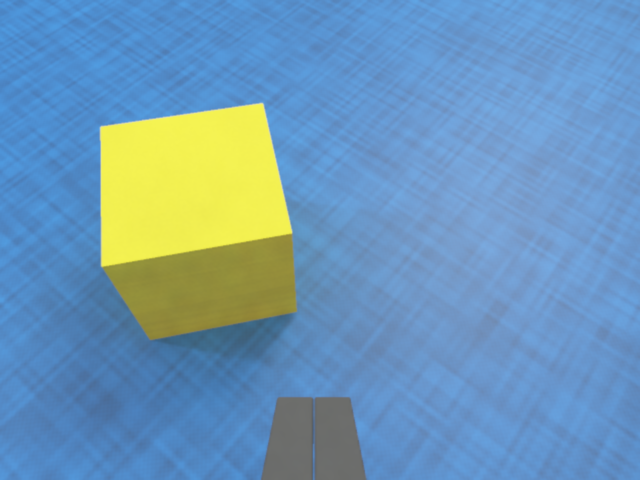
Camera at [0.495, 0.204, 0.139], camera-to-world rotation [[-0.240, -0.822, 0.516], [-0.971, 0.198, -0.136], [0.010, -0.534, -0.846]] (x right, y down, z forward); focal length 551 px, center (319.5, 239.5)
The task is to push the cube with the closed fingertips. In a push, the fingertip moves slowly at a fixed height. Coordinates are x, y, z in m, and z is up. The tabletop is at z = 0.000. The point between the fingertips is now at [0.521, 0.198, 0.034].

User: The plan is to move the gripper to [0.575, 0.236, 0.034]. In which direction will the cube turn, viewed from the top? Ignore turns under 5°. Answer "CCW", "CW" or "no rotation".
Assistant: CW
